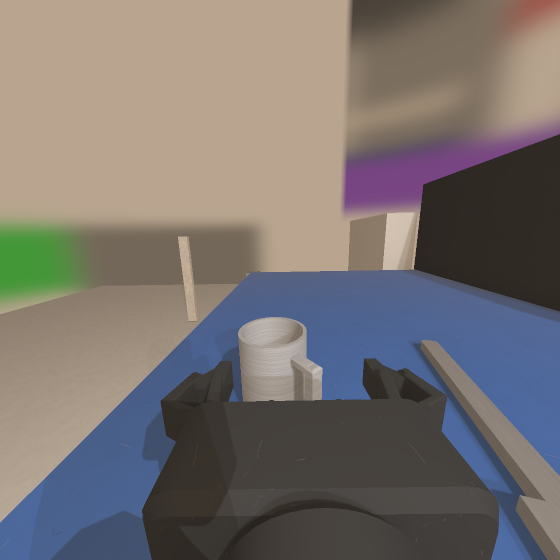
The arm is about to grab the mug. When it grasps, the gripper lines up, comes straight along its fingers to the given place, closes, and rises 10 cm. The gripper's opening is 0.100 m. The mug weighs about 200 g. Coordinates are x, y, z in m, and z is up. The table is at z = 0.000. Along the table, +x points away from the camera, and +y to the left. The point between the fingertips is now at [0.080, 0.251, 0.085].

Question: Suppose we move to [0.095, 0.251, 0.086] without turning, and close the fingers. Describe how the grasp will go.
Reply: A finger catches its edge, and pushes it aside.

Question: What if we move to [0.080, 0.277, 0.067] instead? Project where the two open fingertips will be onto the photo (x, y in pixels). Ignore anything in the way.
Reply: [202, 394] and [329, 392]

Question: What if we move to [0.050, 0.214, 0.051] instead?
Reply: [282, 447] and [434, 445]

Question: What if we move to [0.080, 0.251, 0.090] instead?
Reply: [232, 368] and [363, 366]

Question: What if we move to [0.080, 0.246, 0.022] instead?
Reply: [244, 440] and [365, 439]
